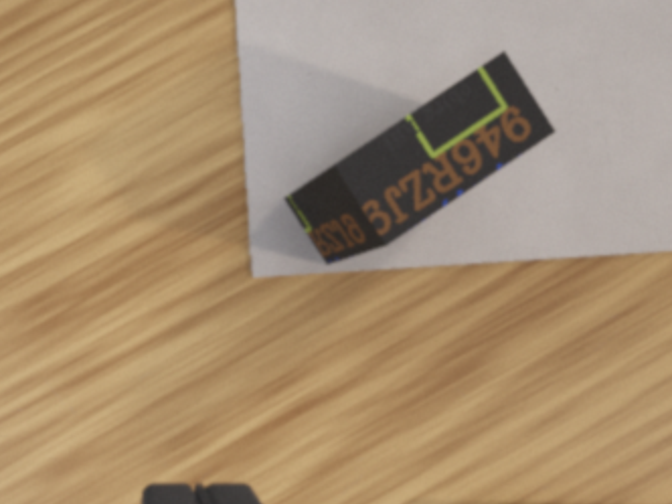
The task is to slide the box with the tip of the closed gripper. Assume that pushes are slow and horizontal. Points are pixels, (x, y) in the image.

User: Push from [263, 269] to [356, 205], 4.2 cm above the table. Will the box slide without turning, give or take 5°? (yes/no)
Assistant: yes
